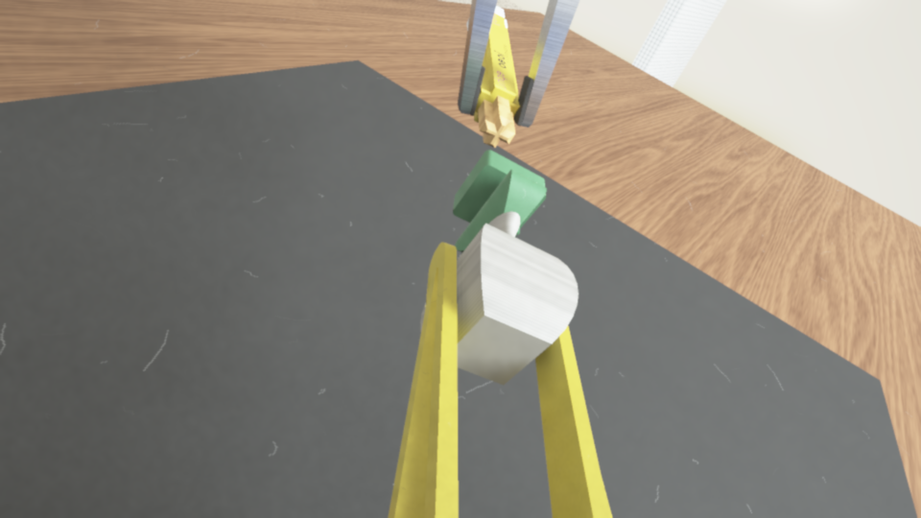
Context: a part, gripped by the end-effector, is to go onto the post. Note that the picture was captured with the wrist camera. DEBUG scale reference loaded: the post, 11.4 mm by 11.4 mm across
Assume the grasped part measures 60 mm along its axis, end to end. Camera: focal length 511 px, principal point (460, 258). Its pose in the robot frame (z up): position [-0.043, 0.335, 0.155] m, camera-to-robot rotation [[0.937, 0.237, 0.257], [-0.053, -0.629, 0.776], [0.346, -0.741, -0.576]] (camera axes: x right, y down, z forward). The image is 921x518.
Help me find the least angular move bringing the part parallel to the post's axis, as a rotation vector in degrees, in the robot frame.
[0, 0, 4]

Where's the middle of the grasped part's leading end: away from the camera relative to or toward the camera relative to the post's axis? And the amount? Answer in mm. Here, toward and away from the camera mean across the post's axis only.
away, 2 mm

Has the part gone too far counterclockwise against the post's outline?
No

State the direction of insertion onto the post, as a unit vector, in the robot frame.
[0.02, 0.99, 0.11]

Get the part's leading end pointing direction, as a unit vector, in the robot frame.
[0.09, 0.99, 0.11]

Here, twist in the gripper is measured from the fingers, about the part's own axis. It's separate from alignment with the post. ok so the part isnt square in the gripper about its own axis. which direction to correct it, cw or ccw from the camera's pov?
ccw

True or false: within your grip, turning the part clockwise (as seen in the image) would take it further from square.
True

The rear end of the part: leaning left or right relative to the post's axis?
left

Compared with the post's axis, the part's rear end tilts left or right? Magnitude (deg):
left, 4 deg

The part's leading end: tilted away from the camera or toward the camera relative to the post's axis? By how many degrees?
away, 2 deg

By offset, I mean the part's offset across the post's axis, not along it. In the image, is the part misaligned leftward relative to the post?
Yes

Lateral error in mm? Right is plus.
-1 mm

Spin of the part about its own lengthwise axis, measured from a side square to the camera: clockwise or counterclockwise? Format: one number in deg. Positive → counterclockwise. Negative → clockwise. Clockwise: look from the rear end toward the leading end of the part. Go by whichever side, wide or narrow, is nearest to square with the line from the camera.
-31
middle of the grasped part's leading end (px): (498, 188)
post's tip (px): (497, 134)
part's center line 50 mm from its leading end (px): (495, 316)
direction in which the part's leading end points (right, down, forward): [0.07, -0.68, 0.73]
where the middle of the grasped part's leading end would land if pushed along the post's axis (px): (494, 140)
